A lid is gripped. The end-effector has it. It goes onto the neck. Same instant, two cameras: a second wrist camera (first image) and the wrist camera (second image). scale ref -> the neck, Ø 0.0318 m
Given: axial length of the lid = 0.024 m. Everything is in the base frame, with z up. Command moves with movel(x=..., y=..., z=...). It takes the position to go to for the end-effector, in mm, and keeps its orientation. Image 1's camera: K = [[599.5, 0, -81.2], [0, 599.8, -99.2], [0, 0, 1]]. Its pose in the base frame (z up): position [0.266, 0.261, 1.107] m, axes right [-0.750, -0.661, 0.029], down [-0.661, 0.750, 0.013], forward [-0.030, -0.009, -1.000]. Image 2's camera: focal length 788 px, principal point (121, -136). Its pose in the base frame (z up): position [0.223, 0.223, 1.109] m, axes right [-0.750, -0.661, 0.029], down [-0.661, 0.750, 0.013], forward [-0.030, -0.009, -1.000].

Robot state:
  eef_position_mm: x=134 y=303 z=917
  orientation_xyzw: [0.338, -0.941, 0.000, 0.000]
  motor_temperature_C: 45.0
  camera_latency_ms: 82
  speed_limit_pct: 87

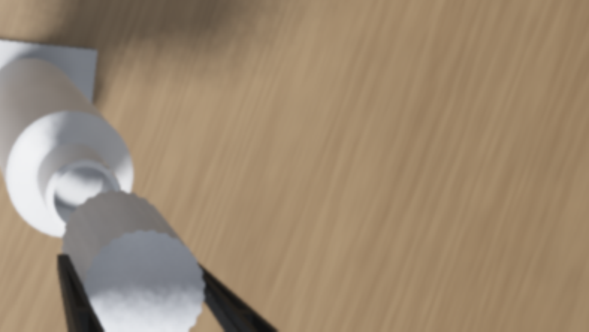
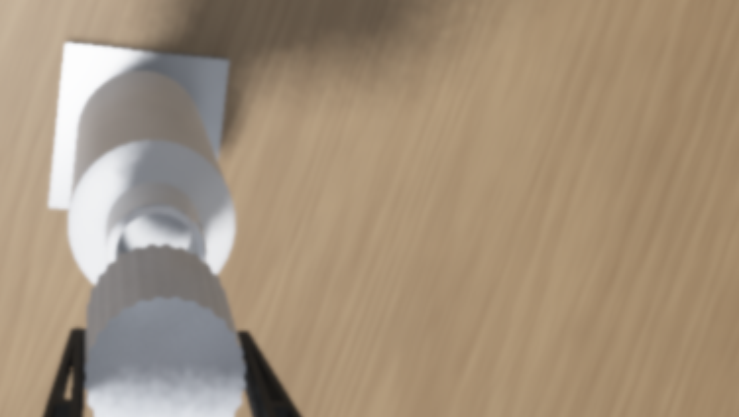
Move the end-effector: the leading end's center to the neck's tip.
movel(x=127, y=306, z=873)

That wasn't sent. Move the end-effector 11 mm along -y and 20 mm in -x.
movel(x=114, y=292, z=917)
